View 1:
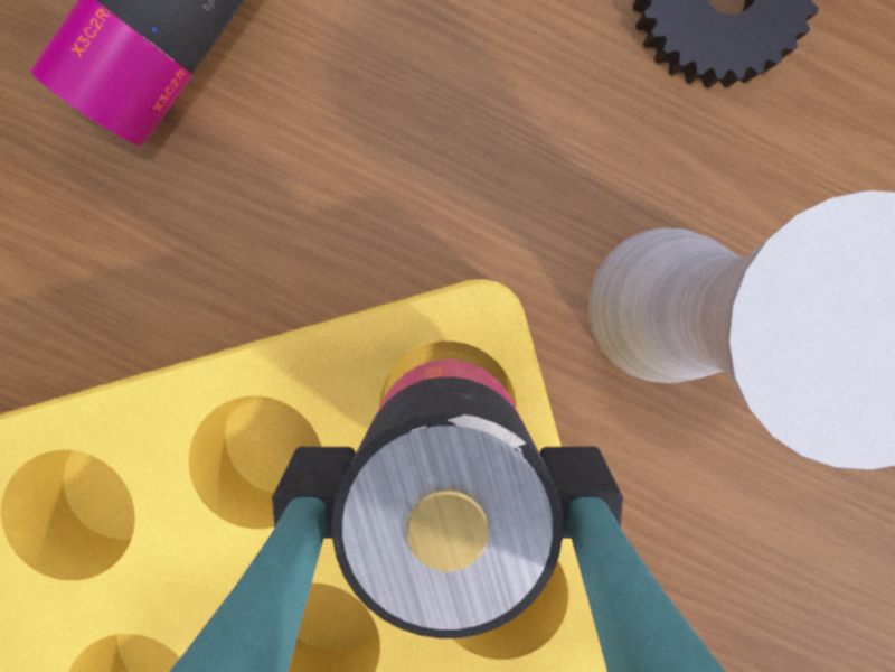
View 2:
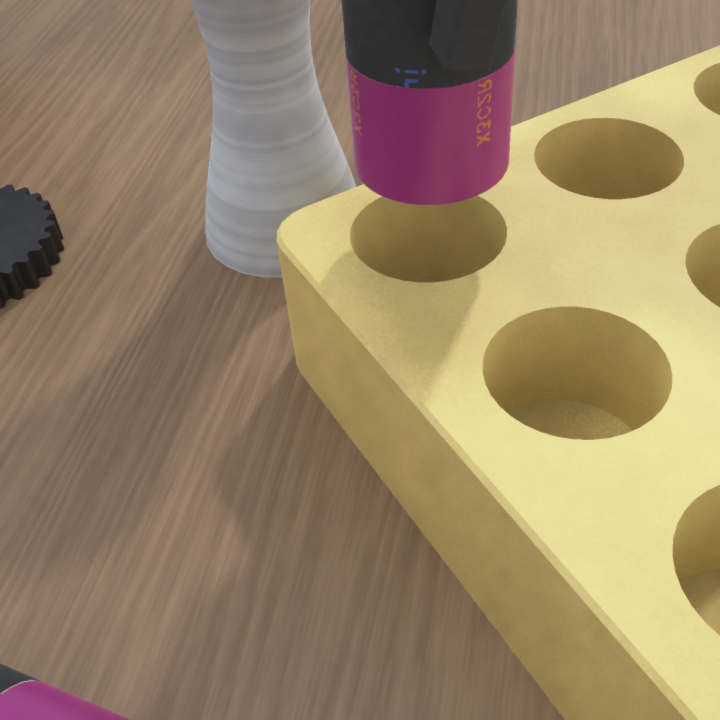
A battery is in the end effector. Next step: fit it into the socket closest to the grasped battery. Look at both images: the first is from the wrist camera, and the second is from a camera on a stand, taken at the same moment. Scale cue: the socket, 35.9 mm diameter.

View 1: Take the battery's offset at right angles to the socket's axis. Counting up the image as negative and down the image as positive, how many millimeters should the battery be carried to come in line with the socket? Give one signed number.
-1 mm
